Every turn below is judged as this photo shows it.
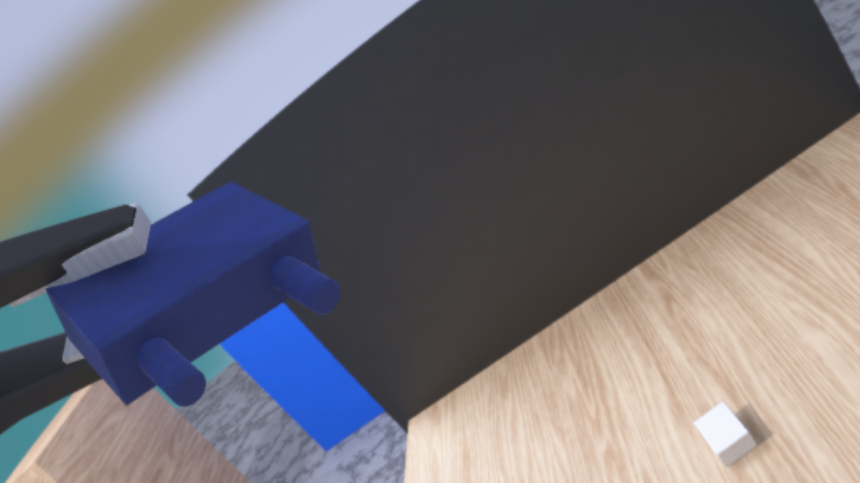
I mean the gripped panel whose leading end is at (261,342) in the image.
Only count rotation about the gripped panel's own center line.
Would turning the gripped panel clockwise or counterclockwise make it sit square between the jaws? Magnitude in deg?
15 deg counterclockwise
